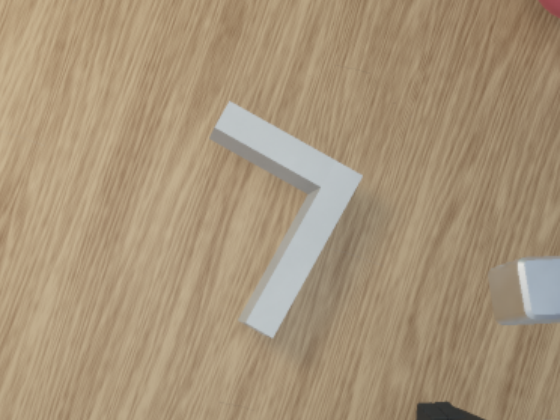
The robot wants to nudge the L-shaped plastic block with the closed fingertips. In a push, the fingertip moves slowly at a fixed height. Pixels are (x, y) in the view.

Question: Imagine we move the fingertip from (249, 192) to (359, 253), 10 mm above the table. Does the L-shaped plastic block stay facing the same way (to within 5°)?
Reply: Yes.
